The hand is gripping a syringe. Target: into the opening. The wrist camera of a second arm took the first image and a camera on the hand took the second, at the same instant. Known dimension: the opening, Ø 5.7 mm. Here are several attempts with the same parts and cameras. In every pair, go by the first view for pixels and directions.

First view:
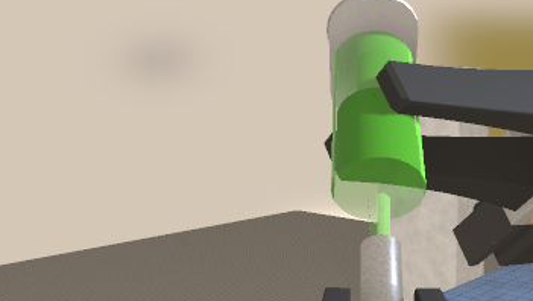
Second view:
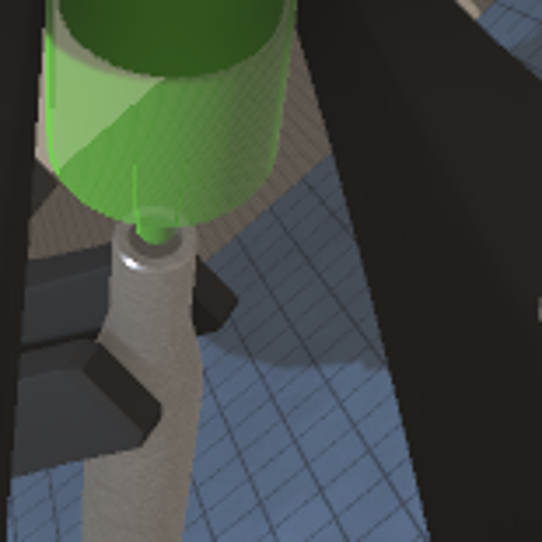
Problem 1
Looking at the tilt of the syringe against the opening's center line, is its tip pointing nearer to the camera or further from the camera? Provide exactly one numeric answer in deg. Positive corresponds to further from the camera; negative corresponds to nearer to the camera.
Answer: 0
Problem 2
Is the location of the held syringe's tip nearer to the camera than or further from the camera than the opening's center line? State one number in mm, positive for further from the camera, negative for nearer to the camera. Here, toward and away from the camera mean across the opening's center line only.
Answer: 0.0
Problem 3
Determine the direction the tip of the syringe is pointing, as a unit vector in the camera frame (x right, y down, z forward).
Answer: [-0.06, 0.76, -0.64]

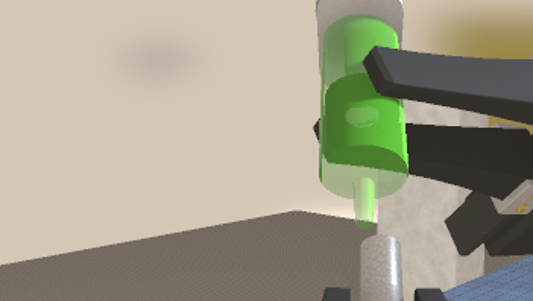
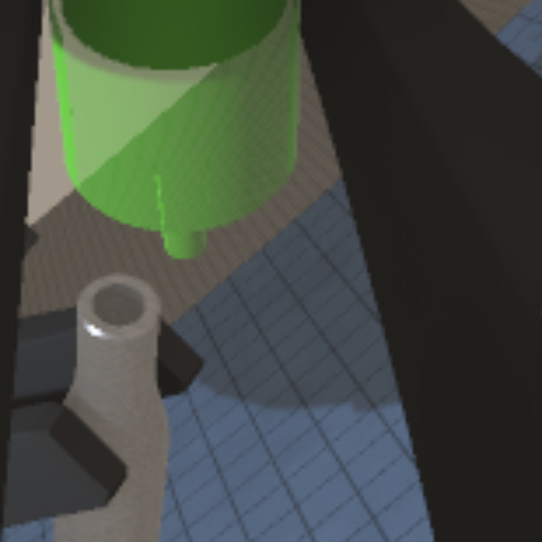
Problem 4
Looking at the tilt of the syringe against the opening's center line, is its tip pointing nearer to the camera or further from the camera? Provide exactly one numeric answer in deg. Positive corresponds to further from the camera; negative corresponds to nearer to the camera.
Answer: 5
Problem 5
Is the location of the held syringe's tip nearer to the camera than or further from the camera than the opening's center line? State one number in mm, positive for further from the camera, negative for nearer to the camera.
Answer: 5.3
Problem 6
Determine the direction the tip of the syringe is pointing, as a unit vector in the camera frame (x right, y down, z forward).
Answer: [-0.05, 0.82, -0.57]

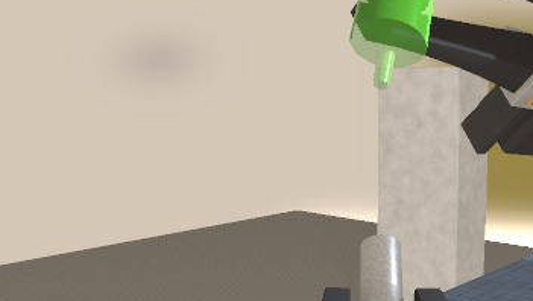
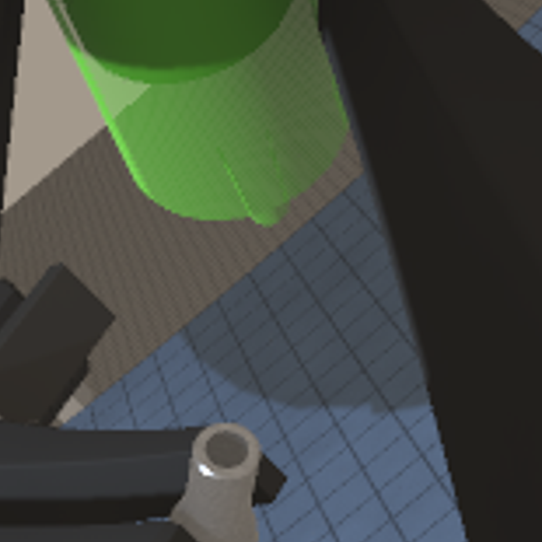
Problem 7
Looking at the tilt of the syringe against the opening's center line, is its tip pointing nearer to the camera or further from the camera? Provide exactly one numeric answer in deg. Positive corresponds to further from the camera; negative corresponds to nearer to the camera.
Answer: 14
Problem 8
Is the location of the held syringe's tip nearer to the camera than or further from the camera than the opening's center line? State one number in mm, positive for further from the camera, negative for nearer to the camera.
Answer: 1.1
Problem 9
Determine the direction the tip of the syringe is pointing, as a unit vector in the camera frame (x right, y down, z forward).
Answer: [-0.21, 0.89, -0.41]

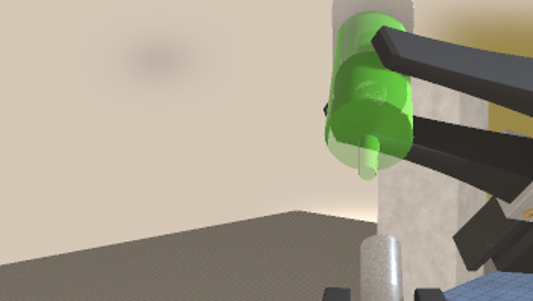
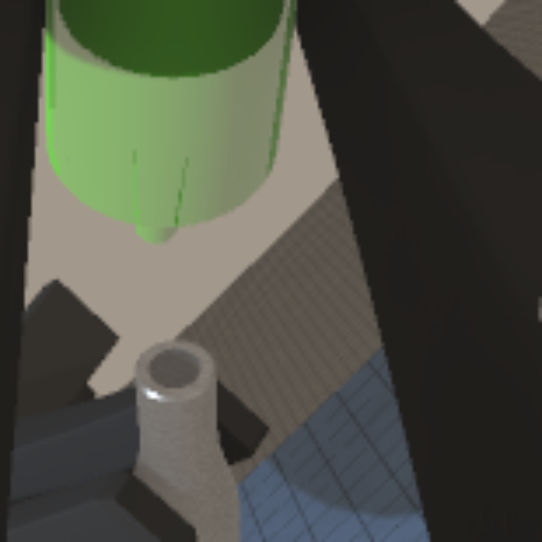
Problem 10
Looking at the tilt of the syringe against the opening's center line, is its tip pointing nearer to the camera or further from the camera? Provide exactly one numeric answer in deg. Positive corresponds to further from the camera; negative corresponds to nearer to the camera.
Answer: -8
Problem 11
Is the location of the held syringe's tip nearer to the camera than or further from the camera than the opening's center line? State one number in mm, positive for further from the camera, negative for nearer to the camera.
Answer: -2.9
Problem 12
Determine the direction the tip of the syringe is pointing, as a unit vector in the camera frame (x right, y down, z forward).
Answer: [-0.11, 0.67, -0.73]

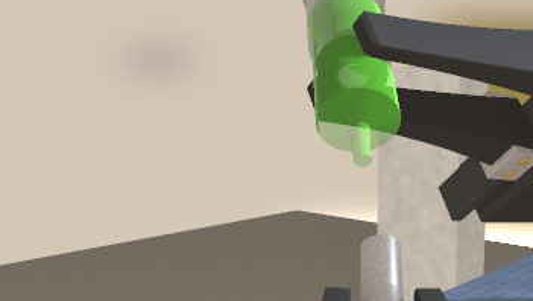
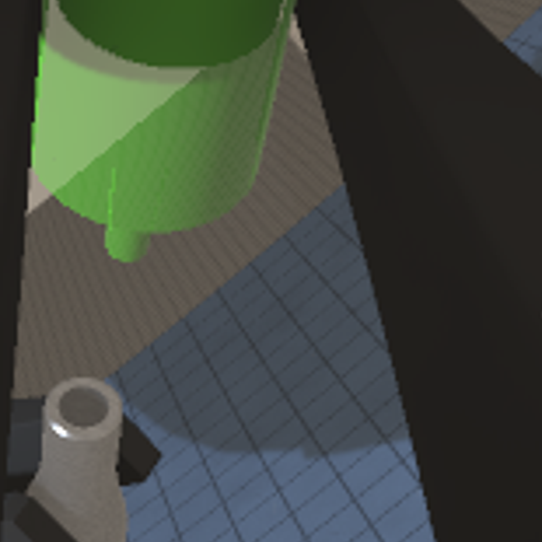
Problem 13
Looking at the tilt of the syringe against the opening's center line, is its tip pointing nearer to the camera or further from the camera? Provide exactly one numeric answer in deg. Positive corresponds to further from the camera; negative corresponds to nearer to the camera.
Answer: -1
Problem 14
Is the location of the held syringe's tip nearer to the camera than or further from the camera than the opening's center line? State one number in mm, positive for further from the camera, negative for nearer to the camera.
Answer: 1.3
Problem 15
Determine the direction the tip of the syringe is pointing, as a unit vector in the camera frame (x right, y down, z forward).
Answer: [0.01, 0.75, -0.66]
